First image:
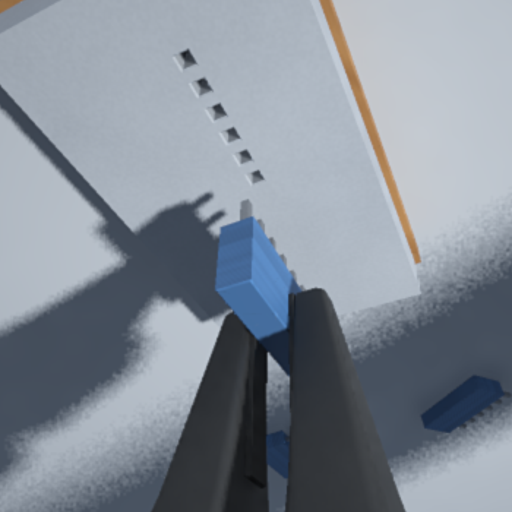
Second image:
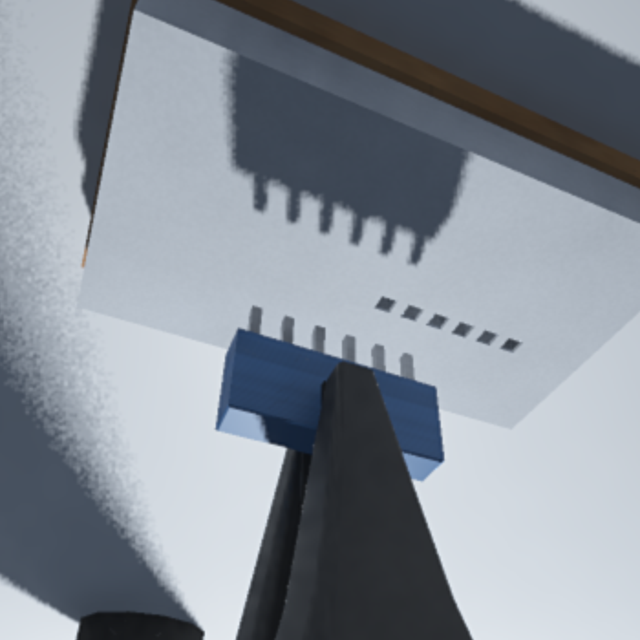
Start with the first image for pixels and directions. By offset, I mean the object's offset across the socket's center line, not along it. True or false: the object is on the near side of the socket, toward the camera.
False
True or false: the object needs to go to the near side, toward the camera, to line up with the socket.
True
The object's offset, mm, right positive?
10.7 mm
